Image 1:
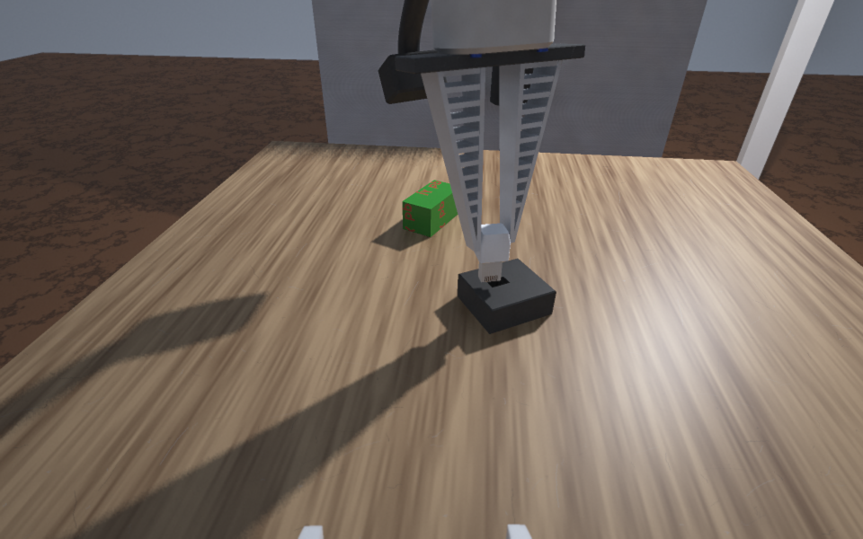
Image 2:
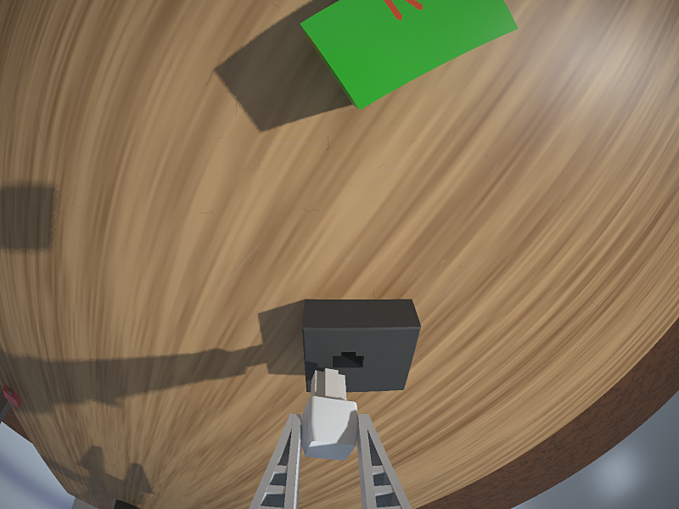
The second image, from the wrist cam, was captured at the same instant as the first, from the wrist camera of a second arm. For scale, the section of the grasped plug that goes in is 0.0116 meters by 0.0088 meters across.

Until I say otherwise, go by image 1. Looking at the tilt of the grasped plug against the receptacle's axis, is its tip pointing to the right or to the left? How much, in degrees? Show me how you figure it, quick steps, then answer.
Tip at [489, 278]
30 mm back along its center line: [493, 232]
If it were straight, that would be at [493, 233]
The difference has a component of 0.5 px to the left
At about 1.85 px/mm, that's 0.5 / 1.85 = 0.3 mm
Its tail end leans asin(0.3 / 30) = 1° that way, so its tip points to the right
Final answer: Right, 1°
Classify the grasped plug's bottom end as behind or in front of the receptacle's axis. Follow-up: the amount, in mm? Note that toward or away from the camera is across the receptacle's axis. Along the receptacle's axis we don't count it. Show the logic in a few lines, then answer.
Image 1: tip at [489, 278], receptacle at [498, 281]
Image 2: tip at [327, 377], receptacle at [348, 361]
Let g be the gap along the axis, d the offset away from image 1's camera, and s the offset to the right in image 1
s ≈ -5.3 mm
In image 1 it looks 1.4 mm out along the axis: 0.82 g + 0.57 d + 0.01 s = 1.4
In image 2 it looks 5.7 mm out along the axis: 0.76 g - 0.5 d + 0.42 s = 5.7
Solving: g = 6.2 mm, d = -6.4 mm
Final answer: In front, 6.4 mm
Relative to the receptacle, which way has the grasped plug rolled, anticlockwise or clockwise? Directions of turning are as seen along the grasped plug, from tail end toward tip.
Clockwise
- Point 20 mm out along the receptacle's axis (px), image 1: [501, 253]
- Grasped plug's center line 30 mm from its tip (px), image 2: [329, 445]
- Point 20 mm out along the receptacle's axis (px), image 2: [350, 403]
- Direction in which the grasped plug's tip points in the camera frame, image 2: [-0.04, -0.47, 0.88]
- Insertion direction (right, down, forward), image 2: [-0.03, -0.50, 0.87]
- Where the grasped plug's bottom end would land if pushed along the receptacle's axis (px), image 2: [327, 365]
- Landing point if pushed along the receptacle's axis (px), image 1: [488, 287]
